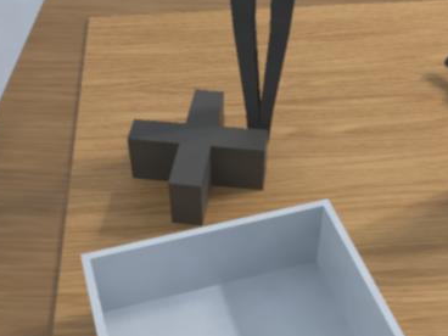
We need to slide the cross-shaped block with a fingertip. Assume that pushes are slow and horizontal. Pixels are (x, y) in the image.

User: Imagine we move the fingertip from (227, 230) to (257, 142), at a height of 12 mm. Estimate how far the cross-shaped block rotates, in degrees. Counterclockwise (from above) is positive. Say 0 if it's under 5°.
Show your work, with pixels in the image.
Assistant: In the image, it goes mostly up.
The center of mass is at (198, 154). Projected to the push's height, it's at (199, 160).
The push's line passes right of the center of mass.
Pushing up, right of the center of mass, turns it counterclockwise.
Answer: 39
